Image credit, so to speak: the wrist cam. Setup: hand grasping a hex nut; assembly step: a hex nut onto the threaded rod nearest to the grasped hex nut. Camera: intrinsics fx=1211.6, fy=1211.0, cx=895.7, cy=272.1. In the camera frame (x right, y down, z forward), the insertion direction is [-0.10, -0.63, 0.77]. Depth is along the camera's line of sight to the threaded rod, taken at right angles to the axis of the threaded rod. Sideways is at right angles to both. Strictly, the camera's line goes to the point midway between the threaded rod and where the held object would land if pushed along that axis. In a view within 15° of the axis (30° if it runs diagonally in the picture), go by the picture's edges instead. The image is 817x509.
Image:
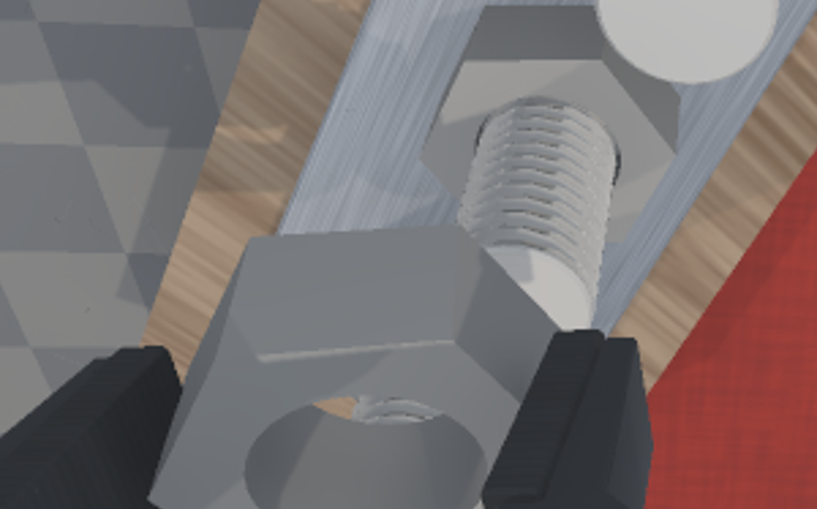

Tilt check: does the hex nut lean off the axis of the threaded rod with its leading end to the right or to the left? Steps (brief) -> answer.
Leading end at (386, 352)
20 mm back along its center line: (370, 473)
If it were straight, that would be at (344, 475)
The difference has a component of 24.4 px to the right
At about 9.66 px/mm, that's 24.4 / 9.66 = 2.5 mm
Its back end leans asin(2.5 / 20) = 7° that way, so its leading end points to the left
Answer: Left
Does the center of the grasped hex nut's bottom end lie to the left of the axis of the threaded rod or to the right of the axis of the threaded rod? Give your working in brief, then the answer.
Leading end at (386, 352), threaded rod at (514, 310)
Gap along the axis ≈ 26.8 mm
Pushed straight on, it lands at (429, 223)
Its miss has a component of 104.2 px to the left
Scale that way ≈ 7.26 px/mm
Offset = 104.2 / 7.26 = 14.4 mm
Answer: Left
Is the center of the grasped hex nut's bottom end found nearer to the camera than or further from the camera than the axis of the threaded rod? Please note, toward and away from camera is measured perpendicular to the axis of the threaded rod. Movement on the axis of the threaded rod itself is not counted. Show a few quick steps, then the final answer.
Leading end at (386, 352), threaded rod at (514, 310)
Gap along the axis ≈ 26.8 mm
Pushed straight on, it lands at (429, 223)
Its miss has a component of 63.7 px nearer to the camera
Scale that way ≈ 5.26 px/mm
Offset = 63.7 / 5.26 = 12.1 mm
Answer: Nearer
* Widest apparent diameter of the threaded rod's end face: 150 px
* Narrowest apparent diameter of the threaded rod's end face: 108 px
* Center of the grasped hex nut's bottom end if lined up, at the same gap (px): (484, 441)
